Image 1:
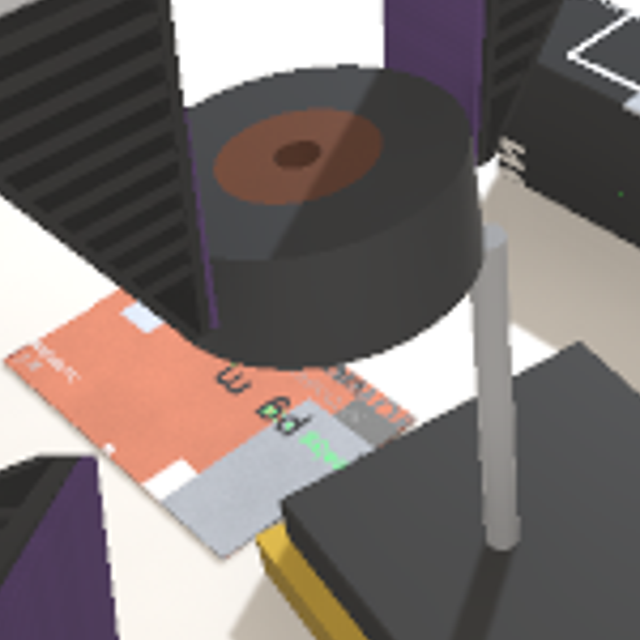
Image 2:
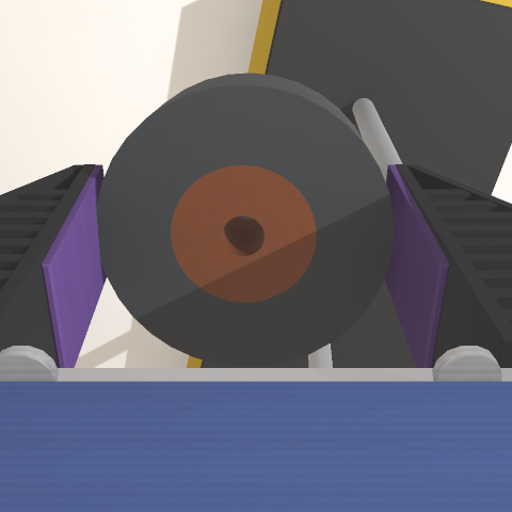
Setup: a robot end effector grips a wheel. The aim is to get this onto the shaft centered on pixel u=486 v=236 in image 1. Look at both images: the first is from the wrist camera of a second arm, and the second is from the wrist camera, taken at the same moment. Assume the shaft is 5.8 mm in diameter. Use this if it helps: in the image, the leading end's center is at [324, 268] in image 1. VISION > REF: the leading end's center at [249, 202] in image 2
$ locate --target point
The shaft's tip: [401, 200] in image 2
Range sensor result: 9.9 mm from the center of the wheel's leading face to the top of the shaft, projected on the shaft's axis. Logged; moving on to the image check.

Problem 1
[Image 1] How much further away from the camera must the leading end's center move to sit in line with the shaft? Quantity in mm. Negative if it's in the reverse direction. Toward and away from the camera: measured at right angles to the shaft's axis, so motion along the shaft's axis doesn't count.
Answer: +15.1

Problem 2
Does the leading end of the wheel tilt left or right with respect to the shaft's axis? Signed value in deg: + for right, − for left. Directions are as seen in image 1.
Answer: +3

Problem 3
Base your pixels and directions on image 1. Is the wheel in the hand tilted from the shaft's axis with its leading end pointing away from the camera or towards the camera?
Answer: towards

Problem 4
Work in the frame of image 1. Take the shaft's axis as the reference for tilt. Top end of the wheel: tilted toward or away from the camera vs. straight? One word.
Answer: away

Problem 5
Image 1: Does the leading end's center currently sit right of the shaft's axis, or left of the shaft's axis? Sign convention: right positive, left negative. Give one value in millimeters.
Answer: -22.2

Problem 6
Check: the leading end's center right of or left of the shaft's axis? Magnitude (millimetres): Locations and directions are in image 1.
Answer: left, 22.2 mm
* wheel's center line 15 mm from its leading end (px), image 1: [300, 165]
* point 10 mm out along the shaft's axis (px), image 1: [483, 176]
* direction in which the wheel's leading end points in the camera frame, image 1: [0.13, 0.65, 0.74]
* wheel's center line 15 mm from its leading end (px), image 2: [243, 233]
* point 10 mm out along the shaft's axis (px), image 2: [411, 223]
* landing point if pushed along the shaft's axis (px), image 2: [252, 181]
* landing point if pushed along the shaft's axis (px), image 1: [334, 326]
